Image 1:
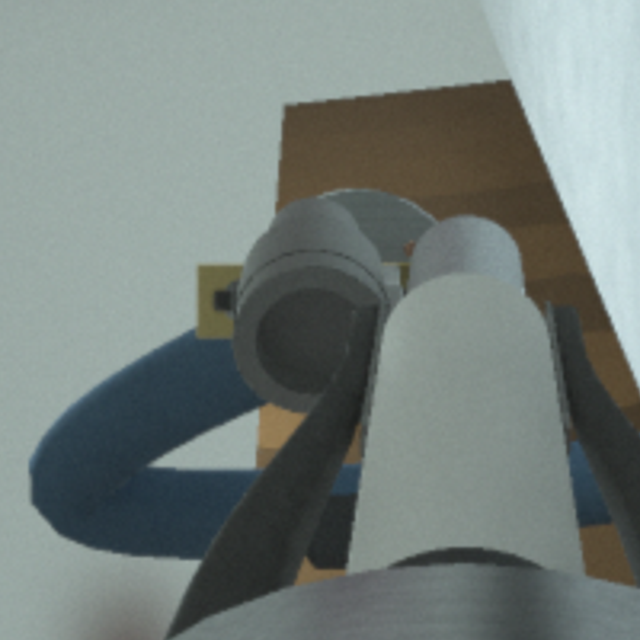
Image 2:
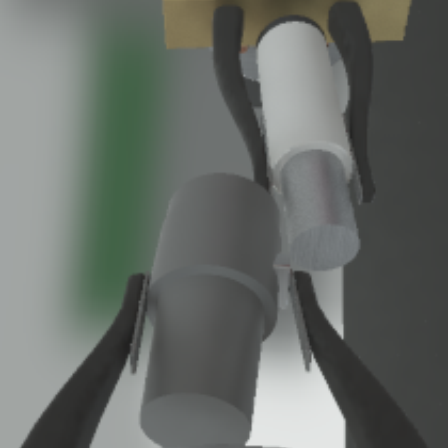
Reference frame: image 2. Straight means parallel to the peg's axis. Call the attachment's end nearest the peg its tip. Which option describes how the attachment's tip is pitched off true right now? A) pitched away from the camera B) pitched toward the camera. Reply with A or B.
A
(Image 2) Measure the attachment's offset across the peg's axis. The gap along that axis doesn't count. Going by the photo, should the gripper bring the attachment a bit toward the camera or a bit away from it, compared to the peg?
A bit away from the camera, 20.4 mm.
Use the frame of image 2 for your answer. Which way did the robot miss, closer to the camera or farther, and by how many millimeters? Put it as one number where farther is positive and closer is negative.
-20.4 mm
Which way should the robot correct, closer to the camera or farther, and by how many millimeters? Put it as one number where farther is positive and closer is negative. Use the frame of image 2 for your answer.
+20.4 mm
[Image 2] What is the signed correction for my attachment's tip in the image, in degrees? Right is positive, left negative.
-7°
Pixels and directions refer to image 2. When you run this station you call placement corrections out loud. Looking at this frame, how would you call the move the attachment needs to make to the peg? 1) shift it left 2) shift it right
2
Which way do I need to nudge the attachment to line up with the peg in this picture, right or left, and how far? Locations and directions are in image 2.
Right, 27.1 mm
